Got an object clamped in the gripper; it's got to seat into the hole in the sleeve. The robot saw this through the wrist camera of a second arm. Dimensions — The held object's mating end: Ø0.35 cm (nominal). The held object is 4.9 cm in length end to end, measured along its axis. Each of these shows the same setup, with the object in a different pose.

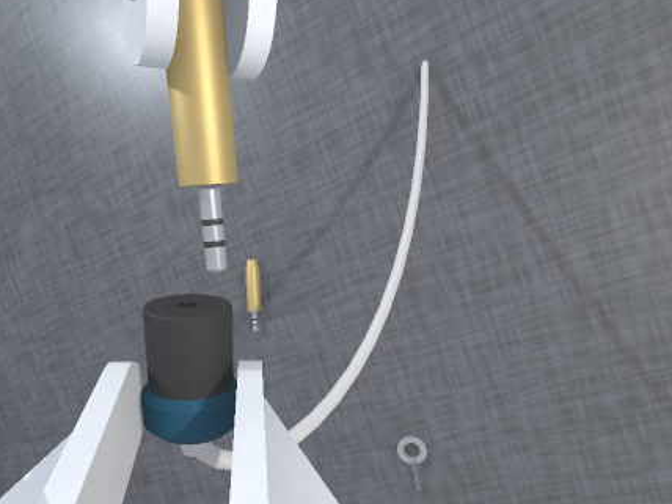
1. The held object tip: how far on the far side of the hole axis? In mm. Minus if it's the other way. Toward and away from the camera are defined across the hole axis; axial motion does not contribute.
-2.9
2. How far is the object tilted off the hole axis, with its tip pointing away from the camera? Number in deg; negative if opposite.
-5
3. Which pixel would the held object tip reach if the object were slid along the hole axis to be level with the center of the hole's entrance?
(218, 308)
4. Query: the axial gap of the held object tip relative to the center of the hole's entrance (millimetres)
6.6 mm

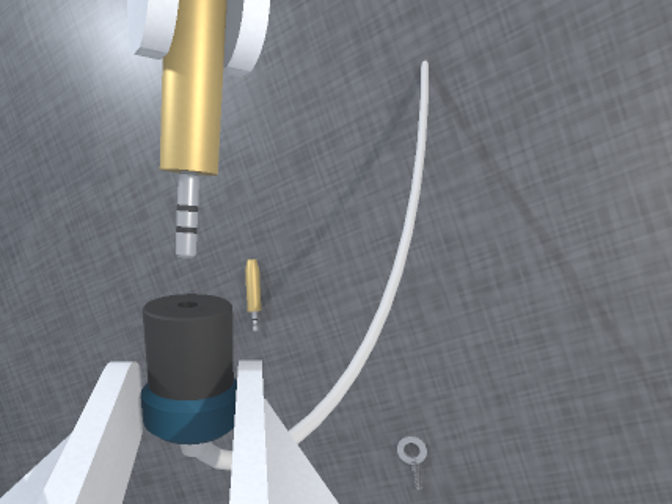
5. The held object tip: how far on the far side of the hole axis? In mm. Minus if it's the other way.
0.1
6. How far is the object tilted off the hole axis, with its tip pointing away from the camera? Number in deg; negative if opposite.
-6
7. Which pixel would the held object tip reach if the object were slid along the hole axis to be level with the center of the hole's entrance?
(187, 304)
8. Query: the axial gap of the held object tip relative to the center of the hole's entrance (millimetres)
8.5 mm

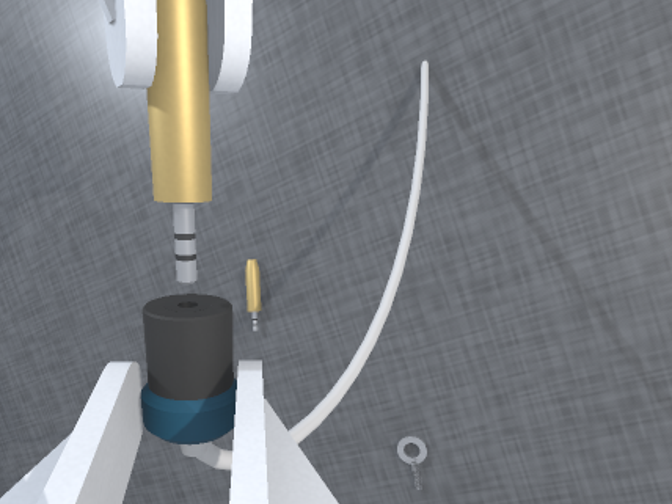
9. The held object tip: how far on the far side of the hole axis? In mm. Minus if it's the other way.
-0.1
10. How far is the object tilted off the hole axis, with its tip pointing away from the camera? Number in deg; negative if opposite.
0
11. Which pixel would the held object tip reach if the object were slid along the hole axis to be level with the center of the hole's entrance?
(188, 305)
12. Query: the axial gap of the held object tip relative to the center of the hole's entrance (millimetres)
4.0 mm

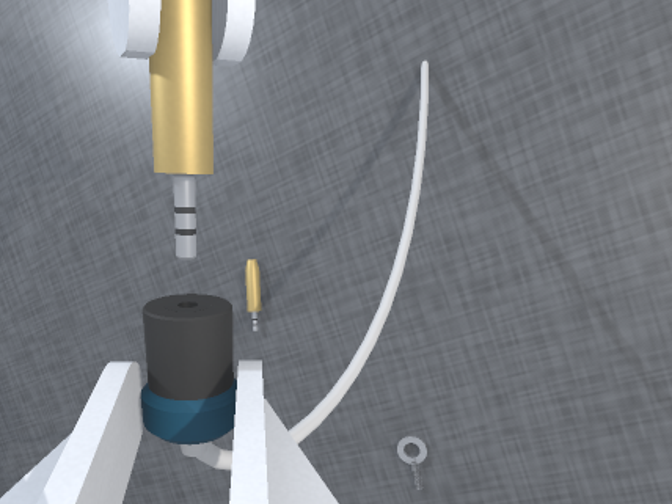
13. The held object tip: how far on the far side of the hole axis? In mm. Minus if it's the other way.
0.0
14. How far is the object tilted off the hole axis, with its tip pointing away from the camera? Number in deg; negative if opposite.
-1
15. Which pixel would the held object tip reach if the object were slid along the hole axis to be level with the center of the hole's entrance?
(188, 304)
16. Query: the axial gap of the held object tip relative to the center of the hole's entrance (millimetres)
8.3 mm
